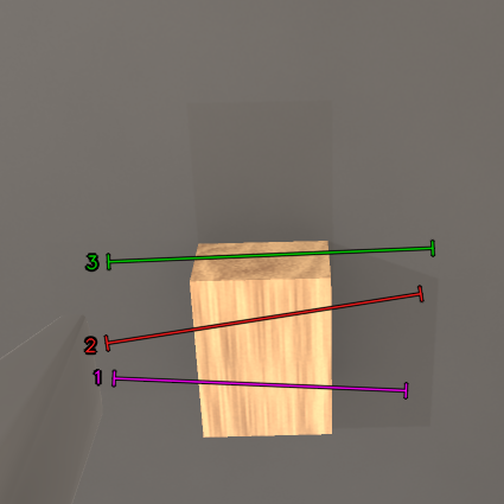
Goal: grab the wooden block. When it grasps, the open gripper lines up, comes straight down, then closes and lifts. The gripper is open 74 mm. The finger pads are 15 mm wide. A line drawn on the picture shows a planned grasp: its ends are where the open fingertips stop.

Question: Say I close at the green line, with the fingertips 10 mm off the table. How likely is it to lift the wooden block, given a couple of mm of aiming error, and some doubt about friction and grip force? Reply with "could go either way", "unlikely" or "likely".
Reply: likely
